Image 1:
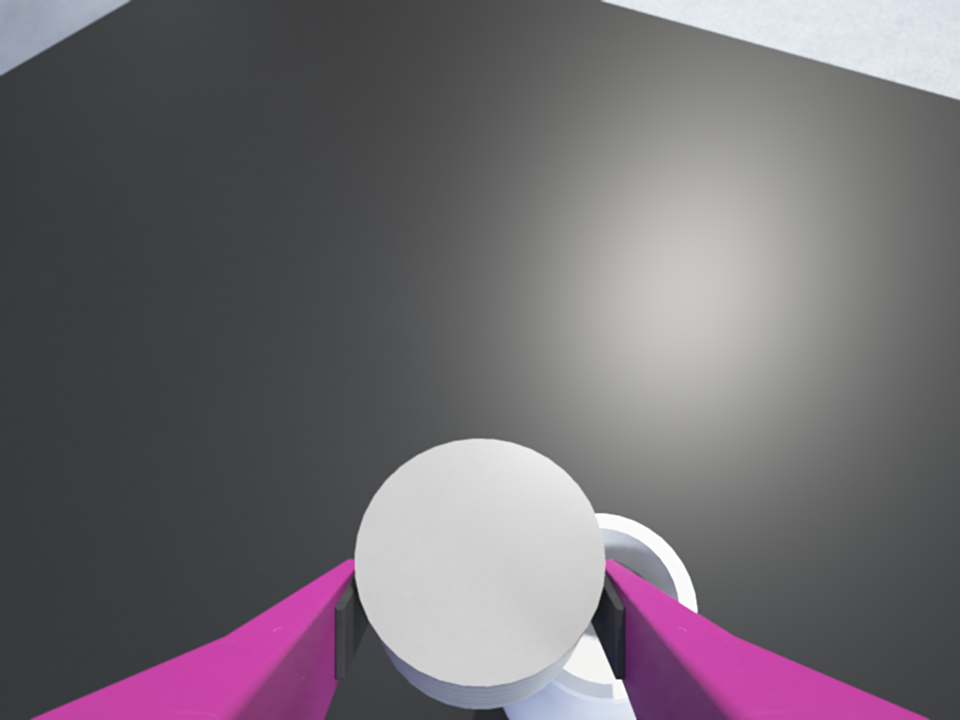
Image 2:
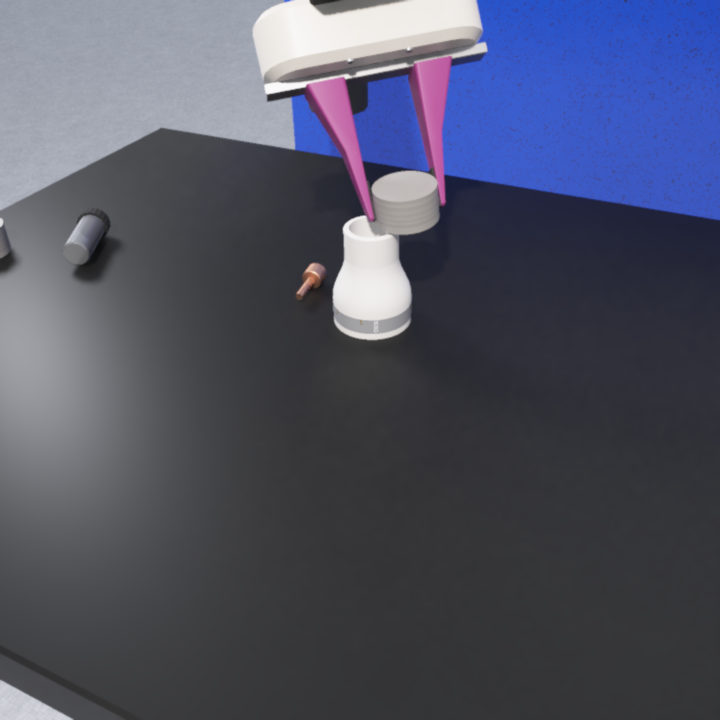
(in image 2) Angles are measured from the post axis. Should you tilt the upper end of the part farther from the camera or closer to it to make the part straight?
farther
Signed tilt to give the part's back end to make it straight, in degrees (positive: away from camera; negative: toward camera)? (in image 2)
+2.8°
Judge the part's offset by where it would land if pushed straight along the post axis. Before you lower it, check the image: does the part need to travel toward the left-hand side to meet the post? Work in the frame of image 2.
Yes
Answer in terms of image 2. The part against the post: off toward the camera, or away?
away
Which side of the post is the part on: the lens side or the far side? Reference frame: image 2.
the far side
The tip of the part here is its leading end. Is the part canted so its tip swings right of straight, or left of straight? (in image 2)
Right
